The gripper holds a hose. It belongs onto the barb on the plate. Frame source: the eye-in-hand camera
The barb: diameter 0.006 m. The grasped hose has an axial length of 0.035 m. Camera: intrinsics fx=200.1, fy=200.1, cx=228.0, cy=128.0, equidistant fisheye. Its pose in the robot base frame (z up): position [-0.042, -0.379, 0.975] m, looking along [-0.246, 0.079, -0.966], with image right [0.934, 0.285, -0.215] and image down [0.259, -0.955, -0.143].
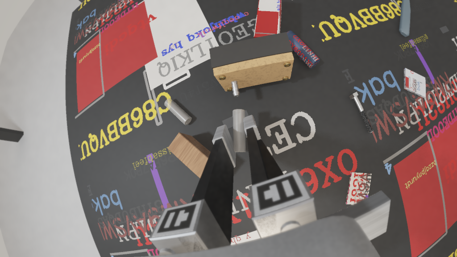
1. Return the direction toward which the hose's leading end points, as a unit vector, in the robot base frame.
[-0.30, 0.95, 0.00]

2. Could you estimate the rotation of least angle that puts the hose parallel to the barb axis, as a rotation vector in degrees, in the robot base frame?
[0, 0, 8]

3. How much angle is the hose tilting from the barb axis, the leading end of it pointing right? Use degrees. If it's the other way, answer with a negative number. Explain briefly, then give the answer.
Leading end at [238, 110]
30 mm back along its center line: [239, 146]
If it were straight, that would be at [244, 145]
The difference has a component of 5.2 px left
At about 1.22 px/mm, that's 5.2 / 1.22 = 4.3 mm
Its back end leans asin(4.3 / 30) = 8° that way, so its leading end points right
Answer: +8

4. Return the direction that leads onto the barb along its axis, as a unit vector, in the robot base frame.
[-0.43, 0.90, 0.00]

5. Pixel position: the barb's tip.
[236, 96]

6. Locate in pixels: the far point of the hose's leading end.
[239, 111]

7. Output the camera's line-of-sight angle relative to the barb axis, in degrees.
71 deg

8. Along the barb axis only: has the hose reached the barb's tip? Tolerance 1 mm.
no

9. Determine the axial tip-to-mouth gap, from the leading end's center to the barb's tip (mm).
13.7 mm

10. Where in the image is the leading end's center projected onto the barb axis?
[239, 111]

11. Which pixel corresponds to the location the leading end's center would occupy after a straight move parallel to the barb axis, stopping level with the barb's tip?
[236, 95]
